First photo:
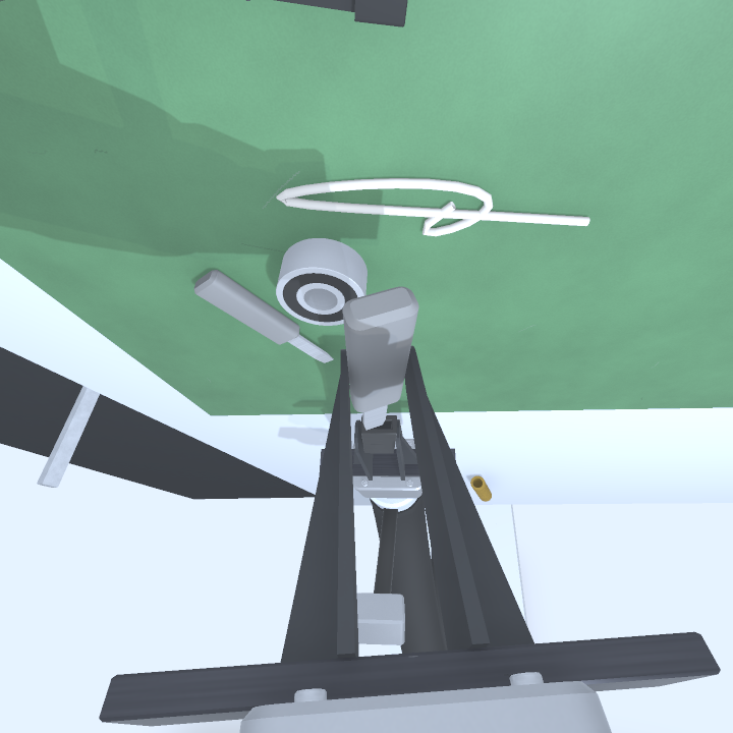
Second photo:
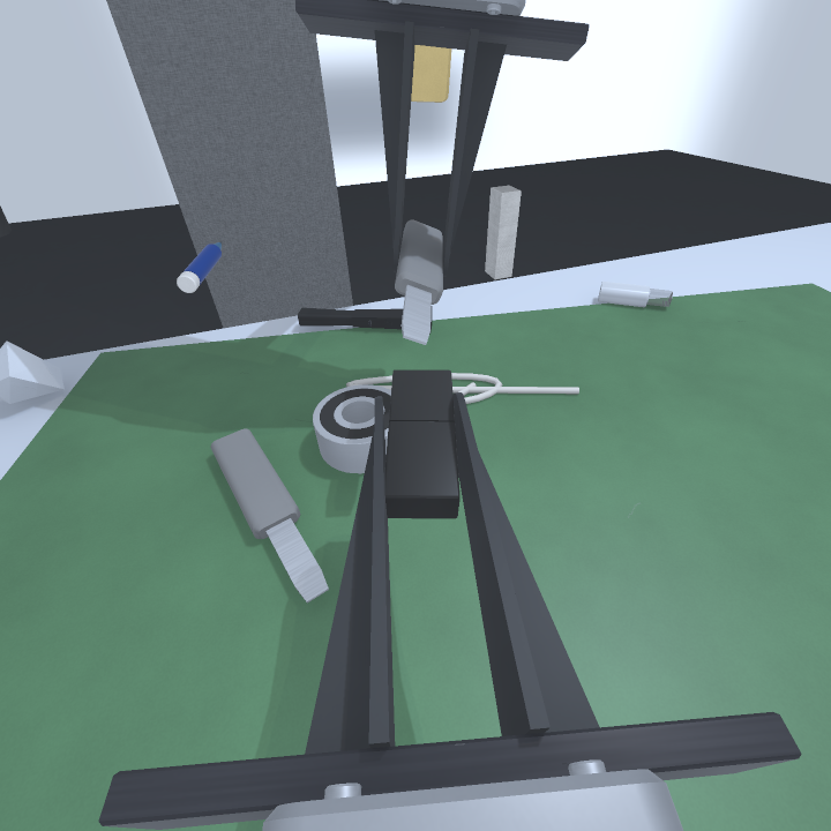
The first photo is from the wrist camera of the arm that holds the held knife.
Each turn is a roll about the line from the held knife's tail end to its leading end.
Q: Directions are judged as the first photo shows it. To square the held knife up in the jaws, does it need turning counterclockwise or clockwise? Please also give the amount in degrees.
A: 16° clockwise
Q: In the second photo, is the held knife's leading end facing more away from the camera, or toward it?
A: Toward
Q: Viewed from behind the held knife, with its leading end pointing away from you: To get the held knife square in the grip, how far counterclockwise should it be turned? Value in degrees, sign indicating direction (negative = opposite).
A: -16
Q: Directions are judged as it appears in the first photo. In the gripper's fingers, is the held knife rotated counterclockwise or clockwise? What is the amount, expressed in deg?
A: 16° counterclockwise
